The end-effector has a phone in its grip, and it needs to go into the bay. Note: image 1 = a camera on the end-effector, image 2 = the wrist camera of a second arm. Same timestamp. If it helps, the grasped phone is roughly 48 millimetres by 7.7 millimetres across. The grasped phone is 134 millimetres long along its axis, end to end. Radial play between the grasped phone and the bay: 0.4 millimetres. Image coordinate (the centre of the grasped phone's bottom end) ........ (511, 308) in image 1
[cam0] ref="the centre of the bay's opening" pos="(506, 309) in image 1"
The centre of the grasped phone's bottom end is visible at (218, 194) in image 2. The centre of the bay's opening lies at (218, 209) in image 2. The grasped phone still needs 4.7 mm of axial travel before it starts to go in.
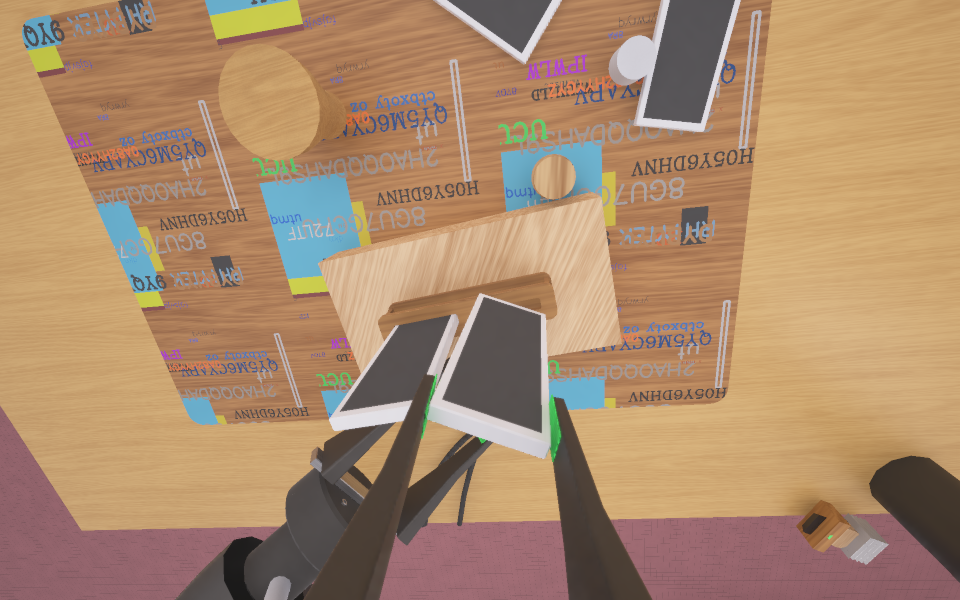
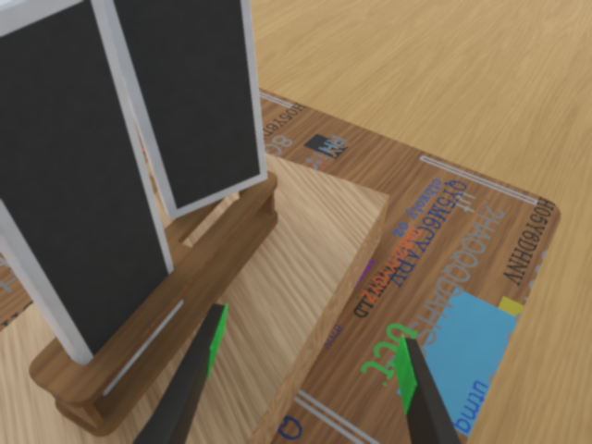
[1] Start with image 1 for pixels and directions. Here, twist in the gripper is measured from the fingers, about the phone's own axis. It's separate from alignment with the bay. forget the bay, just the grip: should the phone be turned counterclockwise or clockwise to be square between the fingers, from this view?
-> counterclockwise

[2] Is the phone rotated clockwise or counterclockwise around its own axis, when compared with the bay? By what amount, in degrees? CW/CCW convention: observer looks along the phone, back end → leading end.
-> 30° clockwise

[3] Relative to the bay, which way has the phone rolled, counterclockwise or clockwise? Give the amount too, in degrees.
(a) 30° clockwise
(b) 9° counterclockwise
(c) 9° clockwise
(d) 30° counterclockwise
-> a

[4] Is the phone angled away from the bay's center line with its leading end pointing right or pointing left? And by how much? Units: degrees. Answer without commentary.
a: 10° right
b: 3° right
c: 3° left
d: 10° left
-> b

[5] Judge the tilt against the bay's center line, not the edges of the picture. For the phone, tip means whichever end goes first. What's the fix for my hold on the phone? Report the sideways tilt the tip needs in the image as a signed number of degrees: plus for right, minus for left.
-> -3°

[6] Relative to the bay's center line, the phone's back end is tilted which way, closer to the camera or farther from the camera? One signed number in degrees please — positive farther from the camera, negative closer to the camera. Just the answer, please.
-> -1

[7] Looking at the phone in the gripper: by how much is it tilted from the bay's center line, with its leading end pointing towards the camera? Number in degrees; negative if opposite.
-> -1

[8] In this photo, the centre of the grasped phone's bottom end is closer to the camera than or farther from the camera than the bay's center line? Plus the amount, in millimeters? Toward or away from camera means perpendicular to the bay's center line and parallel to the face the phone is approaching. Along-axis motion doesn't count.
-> 3.1 mm closer

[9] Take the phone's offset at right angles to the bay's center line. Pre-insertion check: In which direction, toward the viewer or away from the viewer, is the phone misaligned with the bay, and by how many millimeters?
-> Toward the viewer, 3.1 mm
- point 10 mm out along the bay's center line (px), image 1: (505, 315)
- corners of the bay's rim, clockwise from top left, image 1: (471, 310), (539, 297), (541, 308), (474, 321)
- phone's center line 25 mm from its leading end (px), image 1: (508, 322)
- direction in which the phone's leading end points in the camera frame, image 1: [0.14, -0.33, 0.93]
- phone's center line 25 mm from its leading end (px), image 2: (208, 150)
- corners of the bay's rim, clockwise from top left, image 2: (239, 175), (254, 181), (193, 248), (176, 241)
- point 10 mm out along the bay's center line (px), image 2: (215, 192)
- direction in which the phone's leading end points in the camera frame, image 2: [0.03, 0.68, 0.73]
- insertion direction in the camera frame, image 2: [-0.02, 0.70, 0.71]
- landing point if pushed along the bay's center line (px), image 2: (219, 202)
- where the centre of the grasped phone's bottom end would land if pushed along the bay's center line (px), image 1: (511, 305)
